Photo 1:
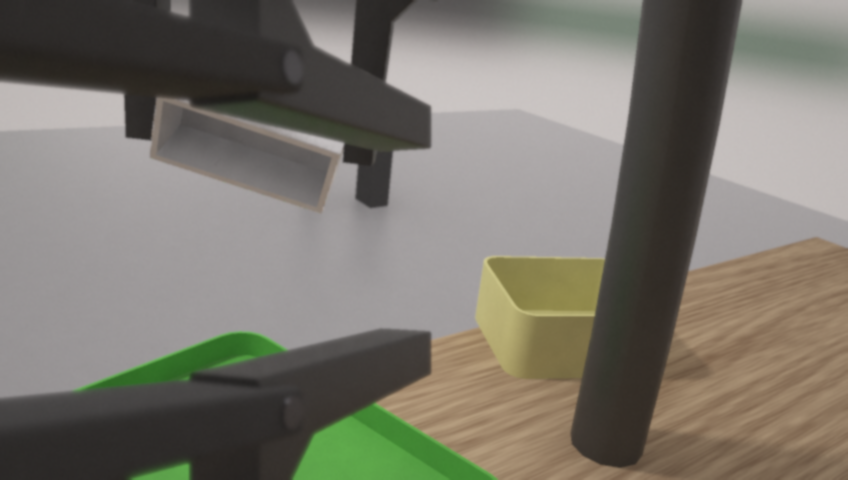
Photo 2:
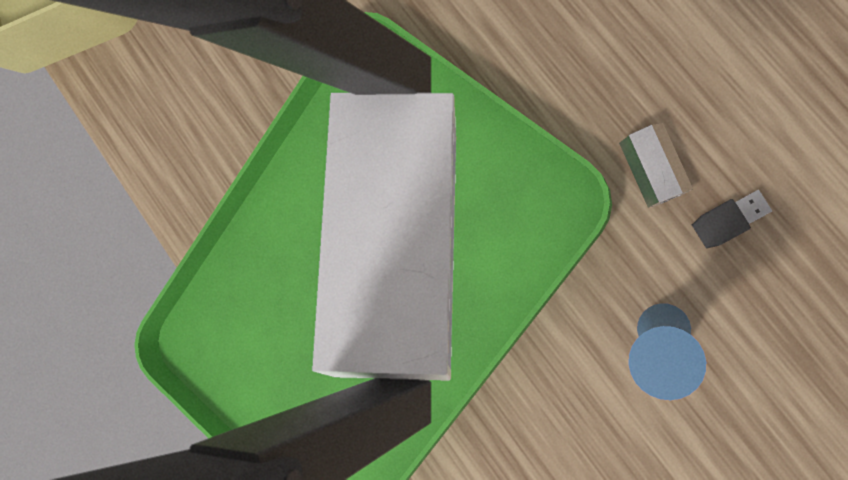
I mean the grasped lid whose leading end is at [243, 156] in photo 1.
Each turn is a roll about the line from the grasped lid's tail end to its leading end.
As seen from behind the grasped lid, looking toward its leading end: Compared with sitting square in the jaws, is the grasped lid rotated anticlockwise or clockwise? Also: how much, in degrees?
Anticlockwise, 13°
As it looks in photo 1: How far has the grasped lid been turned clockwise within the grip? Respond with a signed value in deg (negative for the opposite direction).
13
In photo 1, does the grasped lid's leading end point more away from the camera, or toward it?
Toward
